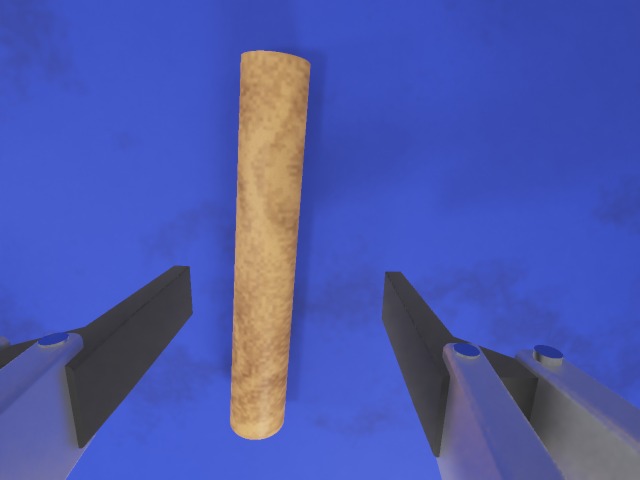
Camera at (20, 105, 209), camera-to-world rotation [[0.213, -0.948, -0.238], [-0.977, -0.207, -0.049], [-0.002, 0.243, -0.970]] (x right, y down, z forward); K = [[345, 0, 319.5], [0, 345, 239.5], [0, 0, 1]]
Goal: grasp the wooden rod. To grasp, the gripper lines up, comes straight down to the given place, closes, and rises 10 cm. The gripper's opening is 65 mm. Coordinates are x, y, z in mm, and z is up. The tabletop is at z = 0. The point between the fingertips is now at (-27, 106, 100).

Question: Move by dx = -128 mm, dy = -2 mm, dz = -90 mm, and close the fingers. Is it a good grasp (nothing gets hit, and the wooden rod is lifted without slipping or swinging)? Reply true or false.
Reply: true

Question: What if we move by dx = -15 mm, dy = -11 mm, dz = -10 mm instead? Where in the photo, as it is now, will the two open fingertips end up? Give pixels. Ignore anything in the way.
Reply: (223, 322) and (395, 326)

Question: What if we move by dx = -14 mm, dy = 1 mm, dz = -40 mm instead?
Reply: (216, 284) and (358, 288)

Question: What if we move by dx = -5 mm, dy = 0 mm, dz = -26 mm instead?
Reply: (212, 278) and (369, 282)

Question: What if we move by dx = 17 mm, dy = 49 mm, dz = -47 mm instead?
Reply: (125, 194) and (269, 198)
